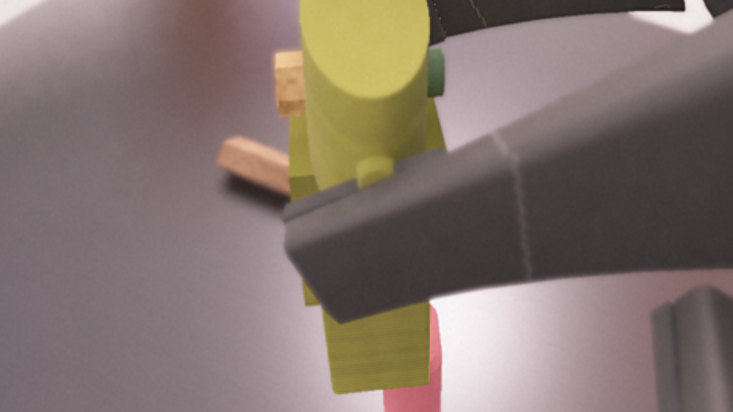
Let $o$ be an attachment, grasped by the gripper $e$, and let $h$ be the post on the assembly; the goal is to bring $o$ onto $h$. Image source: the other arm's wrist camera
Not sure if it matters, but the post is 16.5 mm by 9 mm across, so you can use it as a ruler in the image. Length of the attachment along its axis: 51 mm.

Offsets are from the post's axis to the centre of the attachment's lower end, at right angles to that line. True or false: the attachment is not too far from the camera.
True

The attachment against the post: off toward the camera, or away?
toward the camera

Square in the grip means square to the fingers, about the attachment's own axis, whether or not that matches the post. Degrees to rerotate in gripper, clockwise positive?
+3°

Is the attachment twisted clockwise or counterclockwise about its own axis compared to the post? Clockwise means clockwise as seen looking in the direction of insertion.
counterclockwise

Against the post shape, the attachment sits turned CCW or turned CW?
CCW
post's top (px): [410, 330]
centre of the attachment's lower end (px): [374, 335]

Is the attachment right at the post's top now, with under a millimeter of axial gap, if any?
yes
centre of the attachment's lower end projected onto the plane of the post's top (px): [374, 337]
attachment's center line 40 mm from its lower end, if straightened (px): [363, 88]
